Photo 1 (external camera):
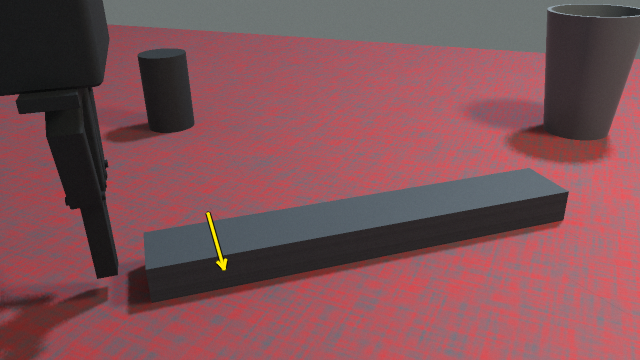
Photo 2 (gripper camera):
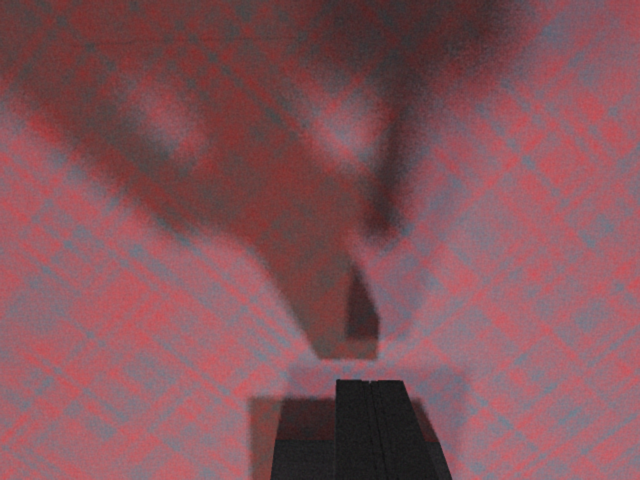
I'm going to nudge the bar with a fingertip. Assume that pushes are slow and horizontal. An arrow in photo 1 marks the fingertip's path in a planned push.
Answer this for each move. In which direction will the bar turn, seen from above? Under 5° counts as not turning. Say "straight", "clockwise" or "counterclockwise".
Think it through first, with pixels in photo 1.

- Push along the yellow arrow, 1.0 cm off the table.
Center of mass: [367, 225]
Path: [208, 213] to [223, 268]
Looking along the push, its line passes 9.6 cm right of the center of mass.
Pushing on the right turns it counterclockwise.
Answer: counterclockwise
